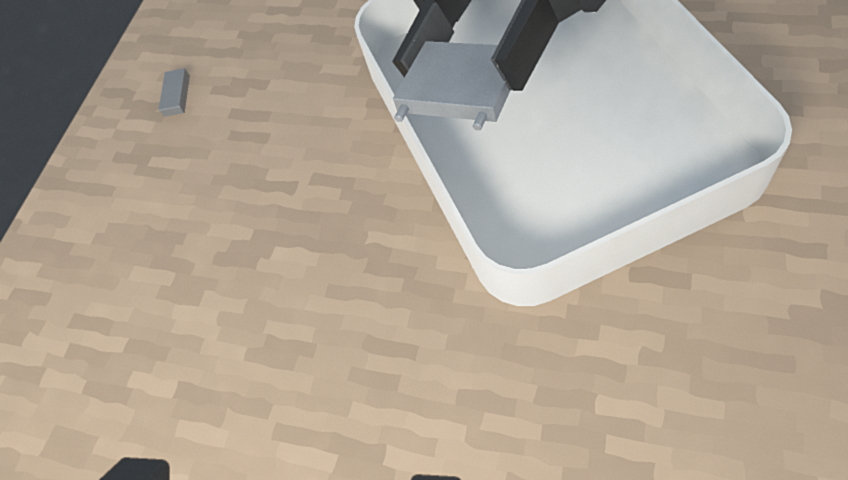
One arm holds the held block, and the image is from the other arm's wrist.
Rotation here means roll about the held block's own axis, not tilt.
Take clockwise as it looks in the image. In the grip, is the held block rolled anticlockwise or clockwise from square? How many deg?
13° clockwise

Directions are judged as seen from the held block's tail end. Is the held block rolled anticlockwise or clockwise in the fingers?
anticlockwise

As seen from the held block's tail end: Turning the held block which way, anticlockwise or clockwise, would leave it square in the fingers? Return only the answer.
clockwise
